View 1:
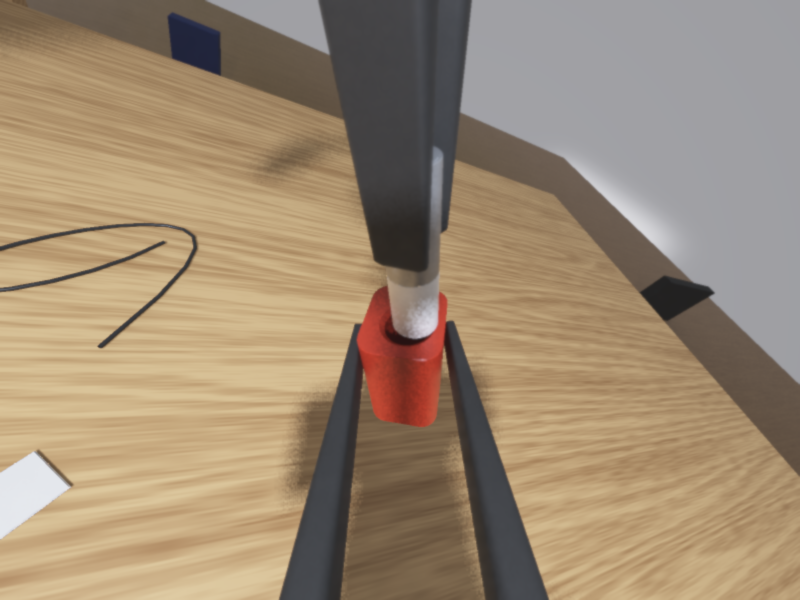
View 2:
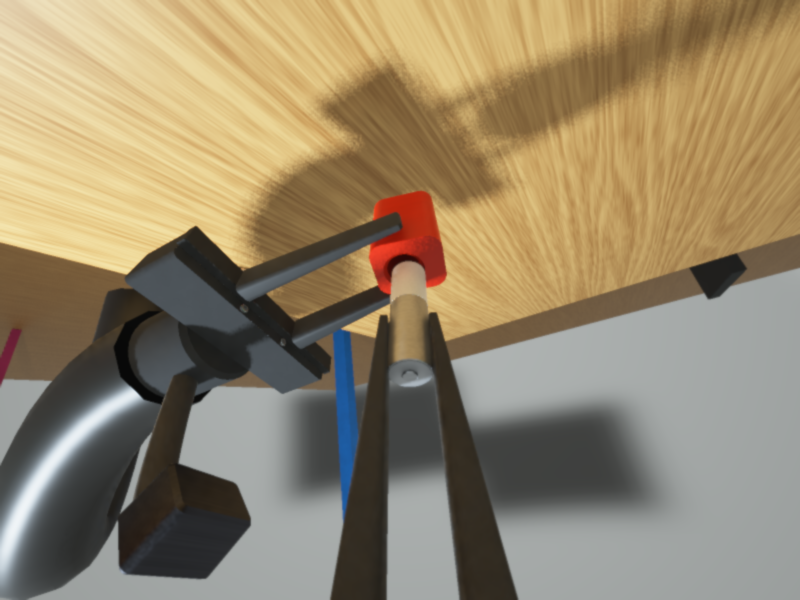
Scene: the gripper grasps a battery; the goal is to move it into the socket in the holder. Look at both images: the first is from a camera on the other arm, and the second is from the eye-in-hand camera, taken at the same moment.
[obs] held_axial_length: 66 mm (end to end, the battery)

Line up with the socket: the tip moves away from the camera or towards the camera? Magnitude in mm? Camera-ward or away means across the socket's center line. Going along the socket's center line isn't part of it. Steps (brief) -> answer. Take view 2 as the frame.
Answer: View 2: tip at (408, 274), socket at (404, 270)
View 1: tip at (415, 320), socket at (407, 323)
Let g be the gap along the axis, d the offset away from view 2's camera, and s the offset to the right in view 2
s ≈ 2.3 mm
In view 2 it looks 2.4 mm out along the axis: 0.59 g + 0.81 d - 0.01 s = 2.4
In view 1 it looks 1.1 mm out along the axis: 0.66 g - 0.28 d + 0.7 s = 1.1
Solving: g = 0.4 mm, d = 2.7 mm
Answer: 2.7 mm towards
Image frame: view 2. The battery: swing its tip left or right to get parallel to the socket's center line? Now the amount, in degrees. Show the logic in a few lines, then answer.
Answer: Tip at (408, 274)
50 mm back along its center line: (409, 344)
If it were straight, that would be at (412, 345)
The difference has a component of 3.2 px left
At about 2.34 px/mm, that's 3.2 / 2.34 = 1.4 mm
Its rear end leans asin(1.4 / 50) = 2° that way, so its tip points right
Answer: 2° left
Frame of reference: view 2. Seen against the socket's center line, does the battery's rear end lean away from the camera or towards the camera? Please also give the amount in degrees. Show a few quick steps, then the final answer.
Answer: Tip at (408, 274)
50 mm back along its center line: (409, 344)
If it were straight, that would be at (412, 345)
The difference has a component of 1.0 px towards the camera
At about 1.52 px/mm, that's 1.0 / 1.52 = 0.7 mm
Its rear end leans asin(0.7 / 50) = 1° that way, so its tip points away from the camera
Answer: 1° towards
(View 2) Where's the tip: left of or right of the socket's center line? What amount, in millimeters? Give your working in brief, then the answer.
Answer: Tip at (408, 274), socket at (404, 270)
Gap along the axis ≈ 0.4 mm
Pushed straight in, it lands at (408, 274)
Its miss has a component of 4.1 px right
Scale that way ≈ 1.82 px/mm
Offset = 4.1 / 1.82 = 2.3 mm
Answer: 2.3 mm right
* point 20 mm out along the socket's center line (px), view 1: (405, 287)
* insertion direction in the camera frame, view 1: [0.05, 0.72, 0.70]
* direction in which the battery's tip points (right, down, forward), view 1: [0.07, 0.70, 0.71]
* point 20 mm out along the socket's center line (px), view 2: (405, 294)
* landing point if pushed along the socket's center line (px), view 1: (415, 321)
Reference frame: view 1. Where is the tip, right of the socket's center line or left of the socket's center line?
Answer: right
